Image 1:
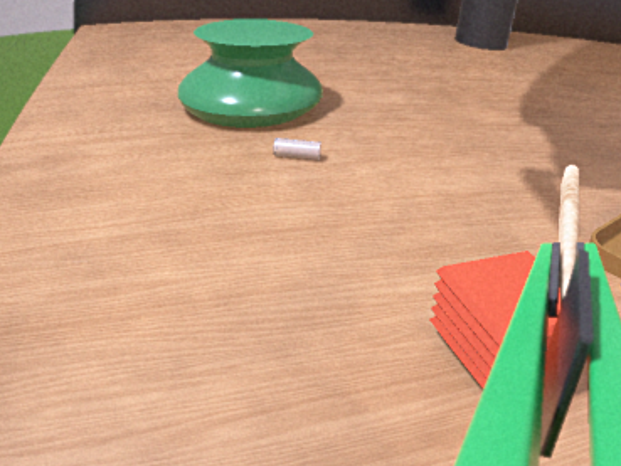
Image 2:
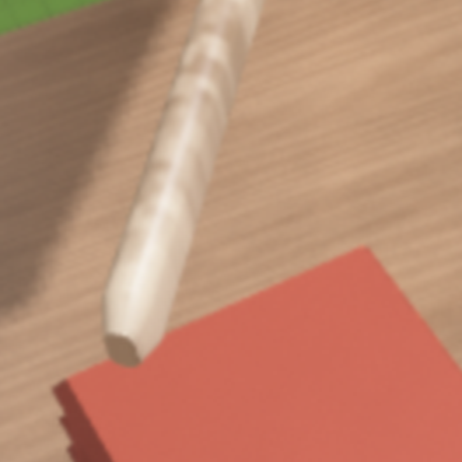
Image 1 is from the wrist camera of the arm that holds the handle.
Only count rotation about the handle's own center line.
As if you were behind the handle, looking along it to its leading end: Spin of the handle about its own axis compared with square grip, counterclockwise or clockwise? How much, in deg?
16° clockwise
